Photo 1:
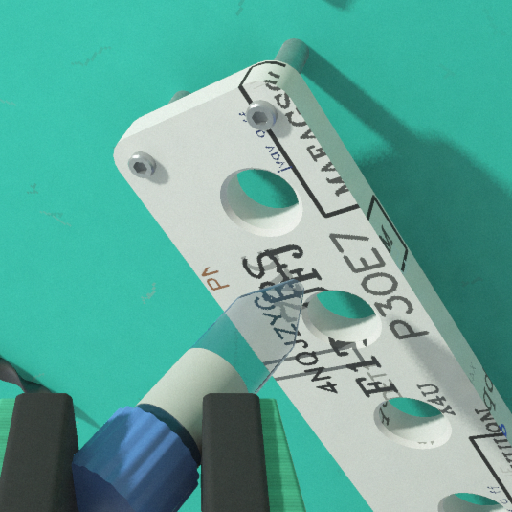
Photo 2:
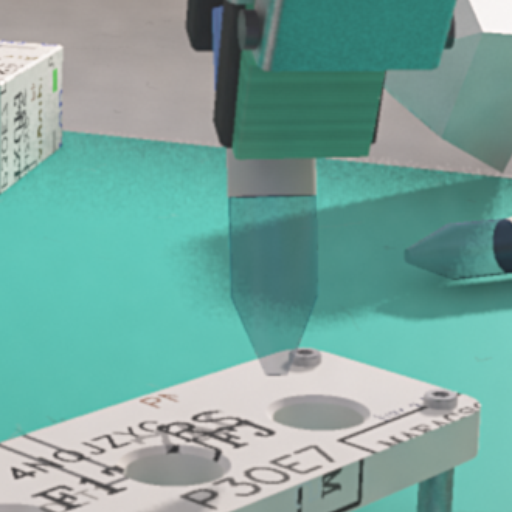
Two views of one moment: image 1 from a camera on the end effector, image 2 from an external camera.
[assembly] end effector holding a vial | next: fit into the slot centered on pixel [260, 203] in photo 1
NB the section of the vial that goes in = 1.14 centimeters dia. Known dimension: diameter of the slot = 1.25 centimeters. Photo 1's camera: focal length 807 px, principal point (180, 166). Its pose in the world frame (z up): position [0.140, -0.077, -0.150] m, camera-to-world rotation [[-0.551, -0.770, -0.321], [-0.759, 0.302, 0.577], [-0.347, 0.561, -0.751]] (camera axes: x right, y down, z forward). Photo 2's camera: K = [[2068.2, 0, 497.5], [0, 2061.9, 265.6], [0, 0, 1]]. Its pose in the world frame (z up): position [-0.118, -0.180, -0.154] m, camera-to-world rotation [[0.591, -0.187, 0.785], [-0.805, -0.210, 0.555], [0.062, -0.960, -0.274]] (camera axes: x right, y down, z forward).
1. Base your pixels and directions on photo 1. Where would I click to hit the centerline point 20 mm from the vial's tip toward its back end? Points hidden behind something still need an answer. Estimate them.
(227, 365)
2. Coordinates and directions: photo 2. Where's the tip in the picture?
(276, 375)
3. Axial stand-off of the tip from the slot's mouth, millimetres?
9 mm
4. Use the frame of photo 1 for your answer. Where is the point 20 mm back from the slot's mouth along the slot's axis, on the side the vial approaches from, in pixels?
(223, 283)
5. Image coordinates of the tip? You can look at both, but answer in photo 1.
(296, 286)
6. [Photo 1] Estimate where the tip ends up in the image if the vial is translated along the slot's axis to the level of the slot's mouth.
(309, 251)
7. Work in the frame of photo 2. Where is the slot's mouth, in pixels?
(318, 412)
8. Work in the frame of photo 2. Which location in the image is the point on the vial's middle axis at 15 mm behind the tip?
(273, 259)
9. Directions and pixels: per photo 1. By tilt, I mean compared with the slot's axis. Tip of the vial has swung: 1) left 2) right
2
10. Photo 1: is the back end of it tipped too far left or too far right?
left
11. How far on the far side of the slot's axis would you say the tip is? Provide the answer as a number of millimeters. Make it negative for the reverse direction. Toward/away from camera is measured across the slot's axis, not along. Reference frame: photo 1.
6
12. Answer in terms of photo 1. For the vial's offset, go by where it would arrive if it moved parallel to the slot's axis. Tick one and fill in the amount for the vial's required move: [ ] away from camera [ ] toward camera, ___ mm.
Toward camera, 6 mm
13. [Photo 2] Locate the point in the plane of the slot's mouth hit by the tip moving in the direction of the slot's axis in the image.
(274, 438)
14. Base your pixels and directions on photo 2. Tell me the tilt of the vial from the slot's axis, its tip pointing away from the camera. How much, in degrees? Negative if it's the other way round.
-16
